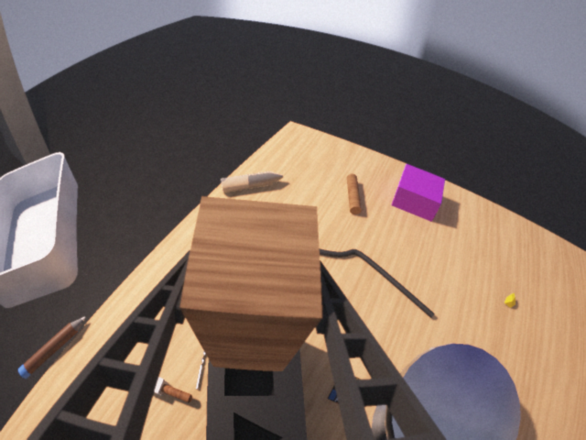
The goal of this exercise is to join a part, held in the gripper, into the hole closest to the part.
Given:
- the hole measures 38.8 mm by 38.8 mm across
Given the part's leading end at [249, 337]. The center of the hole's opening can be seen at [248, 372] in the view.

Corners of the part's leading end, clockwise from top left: [219, 303], [283, 308], [282, 371], [213, 366]
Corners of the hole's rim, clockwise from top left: [225, 350], [272, 349], [274, 395], [224, 395]
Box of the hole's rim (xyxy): [224, 349, 274, 395]
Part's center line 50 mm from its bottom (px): [251, 307]
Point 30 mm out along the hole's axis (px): [245, 362]
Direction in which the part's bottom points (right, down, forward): [-0.14, 0.58, 0.80]

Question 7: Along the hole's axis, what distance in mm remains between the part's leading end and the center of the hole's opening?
Can't tell exactly when looking along the axis: about 70 to 97 mm. A look from the side would settle it.
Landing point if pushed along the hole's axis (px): [256, 372]
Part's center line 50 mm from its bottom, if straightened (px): [242, 296]
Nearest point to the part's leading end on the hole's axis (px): [238, 337]

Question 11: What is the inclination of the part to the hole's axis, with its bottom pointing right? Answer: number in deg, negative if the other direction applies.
-5

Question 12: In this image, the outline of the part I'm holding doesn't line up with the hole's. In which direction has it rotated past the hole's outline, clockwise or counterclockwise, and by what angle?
Clockwise, 3°.

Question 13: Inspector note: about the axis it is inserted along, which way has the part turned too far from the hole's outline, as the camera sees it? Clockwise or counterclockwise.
clockwise

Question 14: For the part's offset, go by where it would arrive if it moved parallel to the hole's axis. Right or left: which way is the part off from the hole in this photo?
It's off to the right.

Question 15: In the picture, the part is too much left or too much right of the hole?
Too much right

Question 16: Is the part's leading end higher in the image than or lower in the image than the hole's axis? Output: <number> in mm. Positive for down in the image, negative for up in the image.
0

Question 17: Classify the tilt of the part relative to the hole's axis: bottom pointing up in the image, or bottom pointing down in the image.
Up

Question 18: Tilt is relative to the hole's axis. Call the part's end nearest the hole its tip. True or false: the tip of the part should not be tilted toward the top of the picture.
True
